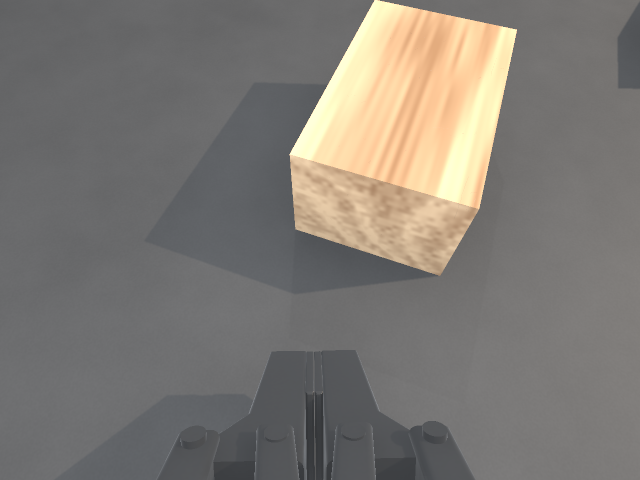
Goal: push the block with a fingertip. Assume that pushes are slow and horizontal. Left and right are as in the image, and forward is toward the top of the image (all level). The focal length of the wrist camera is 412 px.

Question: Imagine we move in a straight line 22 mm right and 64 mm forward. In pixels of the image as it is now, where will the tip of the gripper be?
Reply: [377, 206]

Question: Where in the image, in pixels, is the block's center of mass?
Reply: [405, 129]

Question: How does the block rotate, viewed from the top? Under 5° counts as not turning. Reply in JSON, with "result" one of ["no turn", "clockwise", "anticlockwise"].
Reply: {"result": "no turn"}

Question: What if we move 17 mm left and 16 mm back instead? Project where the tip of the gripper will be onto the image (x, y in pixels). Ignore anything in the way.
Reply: [247, 452]
